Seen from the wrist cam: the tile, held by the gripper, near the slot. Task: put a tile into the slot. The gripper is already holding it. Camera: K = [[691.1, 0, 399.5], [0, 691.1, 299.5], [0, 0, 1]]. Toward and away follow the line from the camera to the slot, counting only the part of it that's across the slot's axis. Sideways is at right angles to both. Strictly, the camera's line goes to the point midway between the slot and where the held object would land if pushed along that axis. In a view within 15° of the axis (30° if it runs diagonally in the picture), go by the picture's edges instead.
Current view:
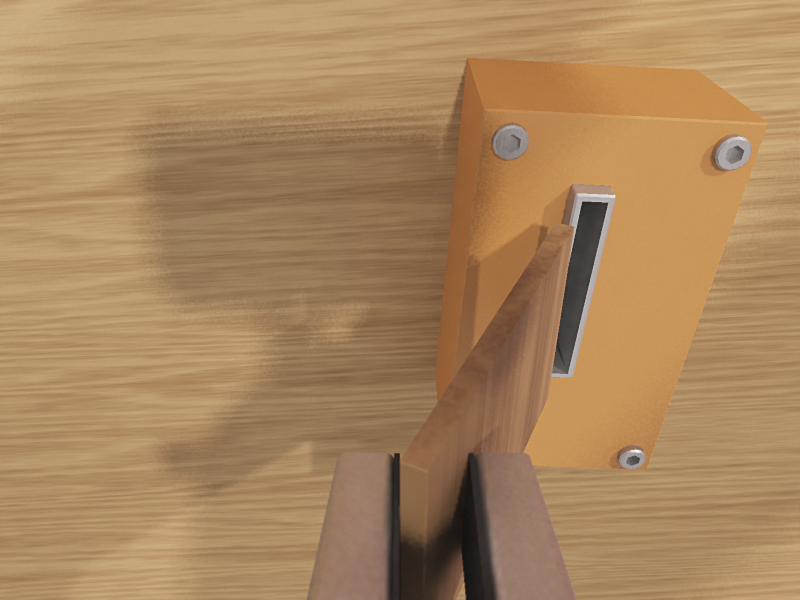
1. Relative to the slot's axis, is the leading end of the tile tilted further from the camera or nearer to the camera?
Further

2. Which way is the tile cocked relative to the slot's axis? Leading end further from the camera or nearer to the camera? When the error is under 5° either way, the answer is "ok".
Further

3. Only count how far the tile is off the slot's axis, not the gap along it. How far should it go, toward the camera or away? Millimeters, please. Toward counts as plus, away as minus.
-2.5 mm

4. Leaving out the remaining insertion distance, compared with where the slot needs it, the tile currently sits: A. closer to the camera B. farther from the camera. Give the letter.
A

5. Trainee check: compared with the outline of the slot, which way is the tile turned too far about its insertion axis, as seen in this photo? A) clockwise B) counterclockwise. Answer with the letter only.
B

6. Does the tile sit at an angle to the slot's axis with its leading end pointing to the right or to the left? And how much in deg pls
Right, 23°

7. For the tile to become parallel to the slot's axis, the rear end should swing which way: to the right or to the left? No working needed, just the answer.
Right
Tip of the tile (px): [551, 316]
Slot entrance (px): [574, 294]
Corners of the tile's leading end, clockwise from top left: [555, 222], [574, 226], [548, 397], [532, 392]
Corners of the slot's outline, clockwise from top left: [582, 201], [608, 202], [567, 374], [545, 373]
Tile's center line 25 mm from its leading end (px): [511, 392]
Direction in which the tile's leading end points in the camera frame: [0.43, -0.49, 0.76]
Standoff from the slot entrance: 8.0 mm
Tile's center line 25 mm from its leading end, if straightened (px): [580, 403]
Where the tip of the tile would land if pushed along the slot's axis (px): [544, 294]
